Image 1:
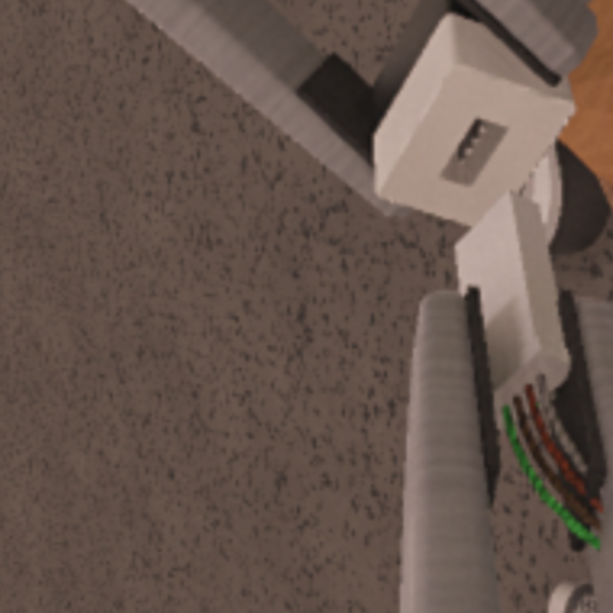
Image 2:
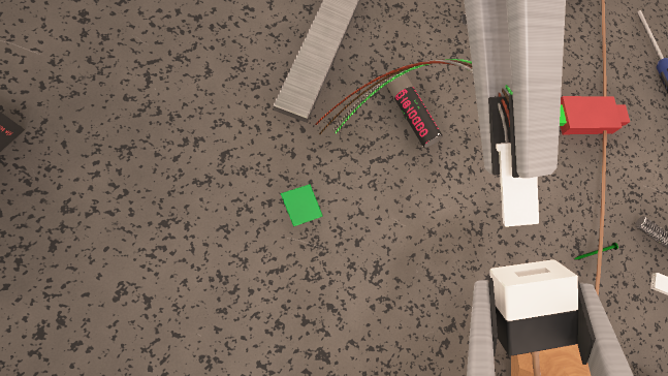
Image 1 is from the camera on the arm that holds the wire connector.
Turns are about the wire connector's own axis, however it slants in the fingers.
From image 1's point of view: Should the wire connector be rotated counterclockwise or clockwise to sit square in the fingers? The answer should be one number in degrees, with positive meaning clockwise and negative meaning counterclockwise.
-29

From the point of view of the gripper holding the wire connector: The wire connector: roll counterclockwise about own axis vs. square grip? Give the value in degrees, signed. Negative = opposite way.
-29

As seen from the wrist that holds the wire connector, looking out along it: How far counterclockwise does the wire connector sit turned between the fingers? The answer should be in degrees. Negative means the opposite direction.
-29
